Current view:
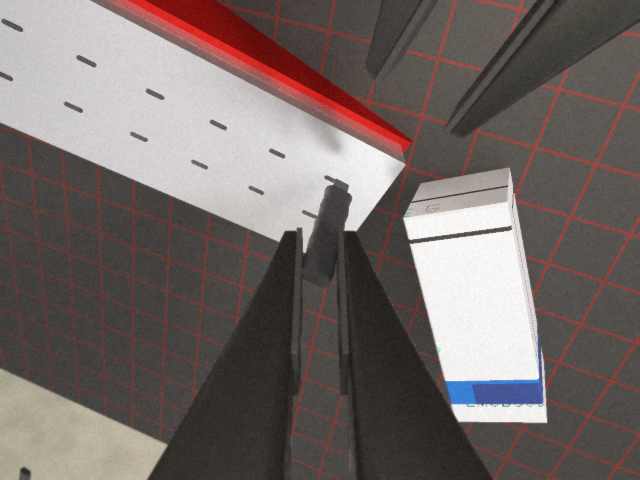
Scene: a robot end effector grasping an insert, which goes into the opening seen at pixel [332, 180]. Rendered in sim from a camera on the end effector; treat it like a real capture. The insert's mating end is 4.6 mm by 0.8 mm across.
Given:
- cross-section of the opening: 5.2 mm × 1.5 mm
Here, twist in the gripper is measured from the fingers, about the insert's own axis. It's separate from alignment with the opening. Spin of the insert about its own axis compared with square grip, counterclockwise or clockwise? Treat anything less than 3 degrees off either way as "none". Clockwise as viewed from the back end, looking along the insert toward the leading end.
Clockwise
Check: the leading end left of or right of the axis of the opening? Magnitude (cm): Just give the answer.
0.28 cm right
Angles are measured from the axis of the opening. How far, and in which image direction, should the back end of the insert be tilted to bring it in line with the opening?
10.4° to the right
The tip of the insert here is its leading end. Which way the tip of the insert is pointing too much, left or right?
It points too much to the right.
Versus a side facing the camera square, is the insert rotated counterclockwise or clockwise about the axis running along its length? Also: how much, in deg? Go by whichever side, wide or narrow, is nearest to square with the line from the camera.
13.1 degrees clockwise
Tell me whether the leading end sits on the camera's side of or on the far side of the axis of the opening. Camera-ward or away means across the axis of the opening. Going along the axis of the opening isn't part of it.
Camera's side
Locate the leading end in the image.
(341, 182)
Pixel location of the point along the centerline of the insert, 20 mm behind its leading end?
(330, 223)
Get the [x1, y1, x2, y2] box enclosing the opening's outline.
[324, 175, 339, 184]
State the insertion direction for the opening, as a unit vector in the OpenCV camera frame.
[0.00, -0.61, 0.79]
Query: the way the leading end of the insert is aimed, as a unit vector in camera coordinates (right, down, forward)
[0.18, -0.60, 0.78]
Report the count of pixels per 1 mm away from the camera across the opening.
2.9
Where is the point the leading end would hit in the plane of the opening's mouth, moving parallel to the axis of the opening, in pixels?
(340, 166)
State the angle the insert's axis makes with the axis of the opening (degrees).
10.4
